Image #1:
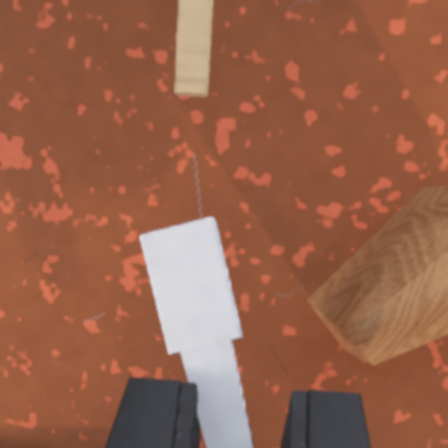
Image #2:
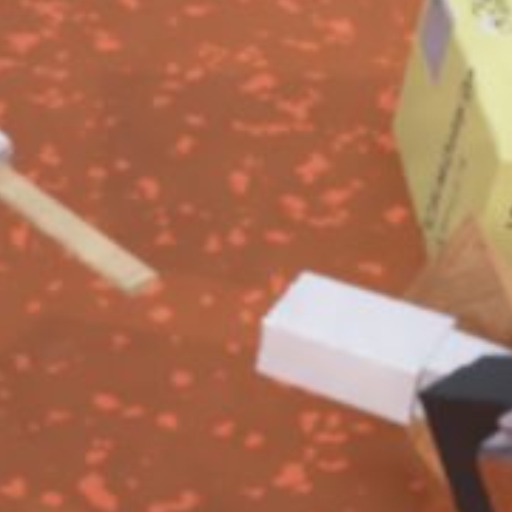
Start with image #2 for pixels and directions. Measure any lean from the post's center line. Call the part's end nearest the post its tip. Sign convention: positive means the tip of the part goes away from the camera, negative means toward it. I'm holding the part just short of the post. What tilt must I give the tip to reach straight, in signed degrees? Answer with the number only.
8
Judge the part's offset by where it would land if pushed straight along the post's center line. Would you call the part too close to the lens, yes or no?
Yes
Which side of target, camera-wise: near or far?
Near.
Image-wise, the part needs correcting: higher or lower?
Lower
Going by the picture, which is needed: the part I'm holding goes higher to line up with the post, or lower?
lower
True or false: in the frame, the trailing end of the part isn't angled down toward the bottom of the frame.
True
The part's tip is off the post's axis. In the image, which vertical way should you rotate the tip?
Up
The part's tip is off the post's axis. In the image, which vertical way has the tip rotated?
Down
